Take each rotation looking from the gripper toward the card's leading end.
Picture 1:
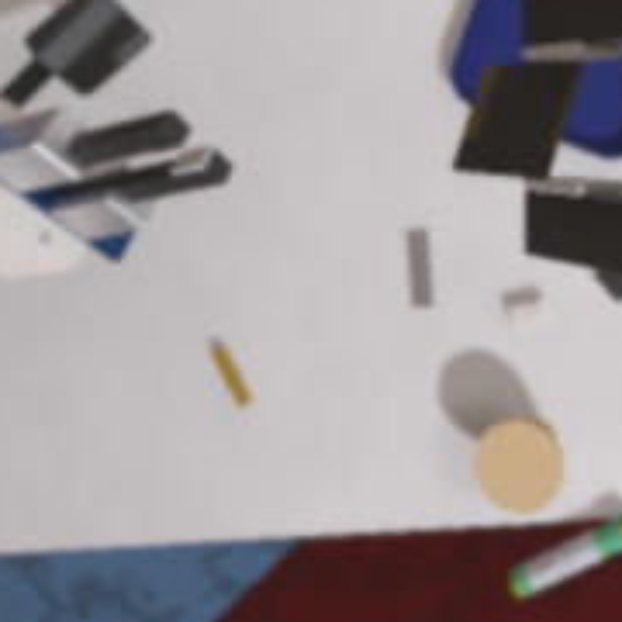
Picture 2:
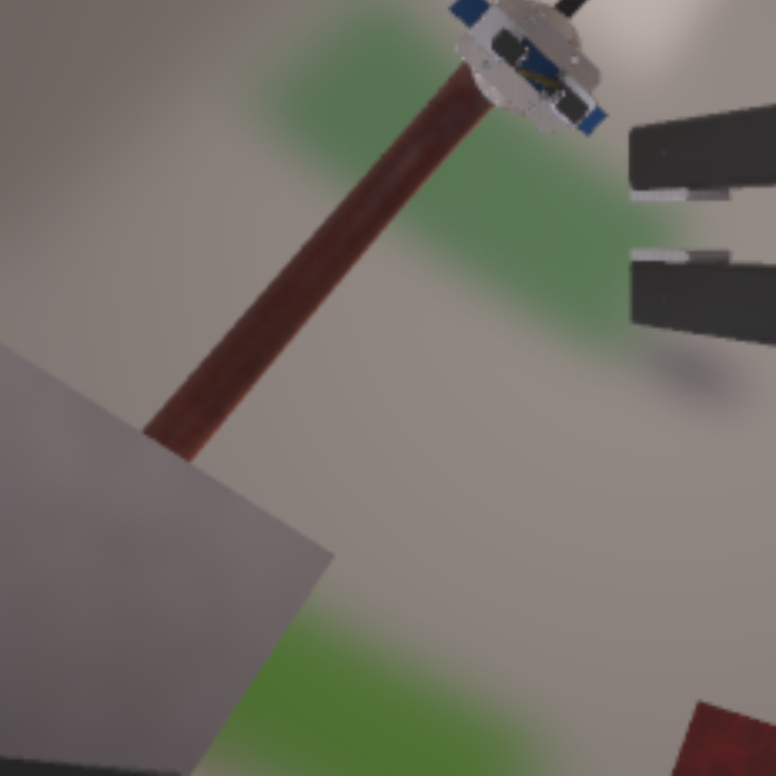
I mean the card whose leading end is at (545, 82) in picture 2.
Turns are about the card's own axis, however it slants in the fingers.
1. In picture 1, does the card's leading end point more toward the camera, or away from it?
away

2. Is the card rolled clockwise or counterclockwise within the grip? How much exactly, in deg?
clockwise, 21.5 degrees

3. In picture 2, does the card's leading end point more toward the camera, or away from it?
toward

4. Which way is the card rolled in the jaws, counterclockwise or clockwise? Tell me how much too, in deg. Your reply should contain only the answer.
clockwise, 21.5 degrees
